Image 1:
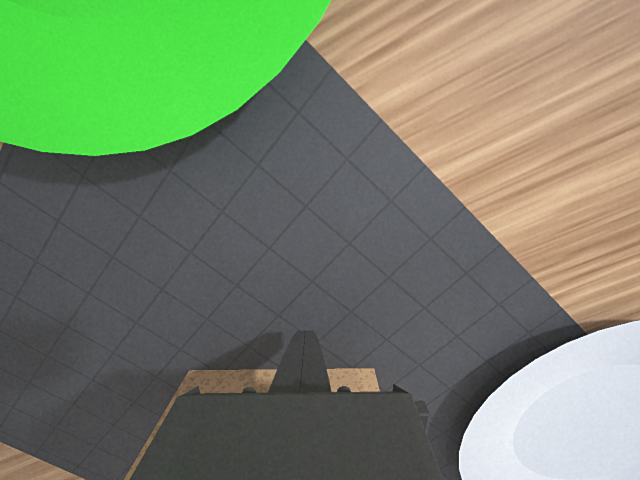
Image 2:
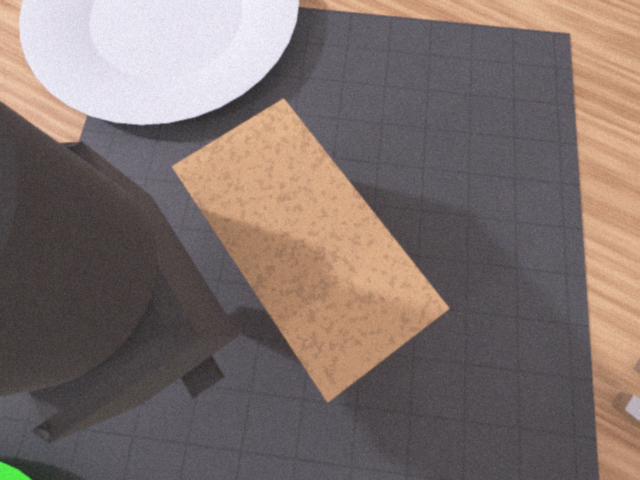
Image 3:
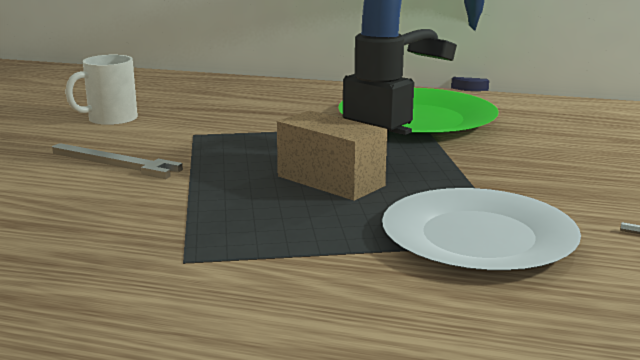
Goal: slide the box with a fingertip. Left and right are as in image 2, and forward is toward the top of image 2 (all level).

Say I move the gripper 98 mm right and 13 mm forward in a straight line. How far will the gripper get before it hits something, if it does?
About 18 mm
